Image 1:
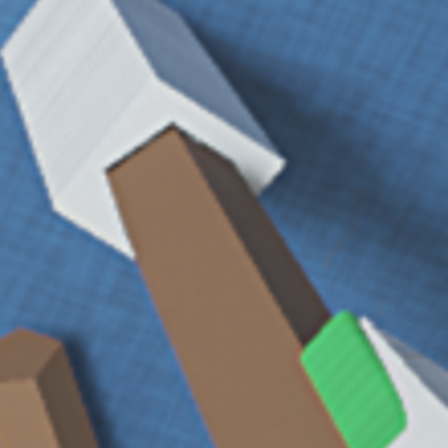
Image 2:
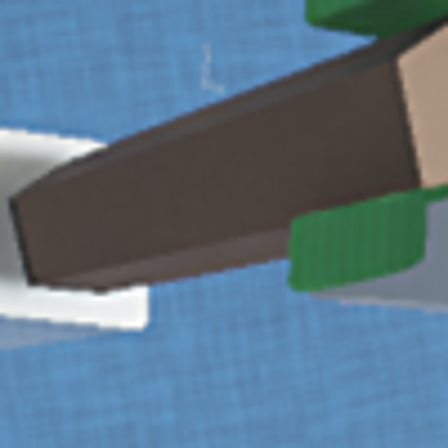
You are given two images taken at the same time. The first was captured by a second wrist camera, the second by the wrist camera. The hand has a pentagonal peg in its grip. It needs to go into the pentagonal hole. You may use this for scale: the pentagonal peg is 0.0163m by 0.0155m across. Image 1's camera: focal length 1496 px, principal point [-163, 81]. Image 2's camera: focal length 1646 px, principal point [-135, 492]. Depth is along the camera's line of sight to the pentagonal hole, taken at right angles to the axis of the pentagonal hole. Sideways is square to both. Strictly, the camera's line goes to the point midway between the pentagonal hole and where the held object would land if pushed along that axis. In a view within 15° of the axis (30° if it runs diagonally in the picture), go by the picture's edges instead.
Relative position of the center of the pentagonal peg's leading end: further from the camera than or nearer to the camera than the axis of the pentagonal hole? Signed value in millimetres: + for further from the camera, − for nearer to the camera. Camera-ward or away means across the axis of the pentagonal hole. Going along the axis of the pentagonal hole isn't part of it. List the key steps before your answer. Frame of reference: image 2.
Image 2: tip at [79, 228], pentagonal hole at [72, 230]
Image 1: tip at [171, 191], pentagonal hole at [169, 186]
Let g be the gap along the axis, d the offset away from image 2's camera, and s the offset downward in image 2
s ≈ 0.0 mm
In image 2 it looks 0.8 mm out along the axis: 0.45 g + 0.89 d = 0.8
In image 1 it looks 0.7 mm out along the axis: 0.47 g - 0.59 d - 0.66 s = 0.7
Solving: g = 1.6 mm, d = 0.1 mm
Answer: 0.1

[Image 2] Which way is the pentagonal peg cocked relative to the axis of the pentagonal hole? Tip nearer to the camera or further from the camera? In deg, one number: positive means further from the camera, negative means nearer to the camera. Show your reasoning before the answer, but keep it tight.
If it were straight, the pentagonal peg would be seen about 27° from end-on
It's seen about 27° from end-on
Its back end leans 27 - 27 = 0°
Answer: 0
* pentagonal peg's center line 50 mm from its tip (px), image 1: [292, 423]
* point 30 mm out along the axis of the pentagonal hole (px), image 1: [232, 306]
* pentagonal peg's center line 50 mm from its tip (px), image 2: [341, 152]
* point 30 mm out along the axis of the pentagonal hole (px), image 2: [207, 190]
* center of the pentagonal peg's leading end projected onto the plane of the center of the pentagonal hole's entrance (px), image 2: [73, 229]
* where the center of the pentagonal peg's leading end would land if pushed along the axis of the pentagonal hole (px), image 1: [168, 186]
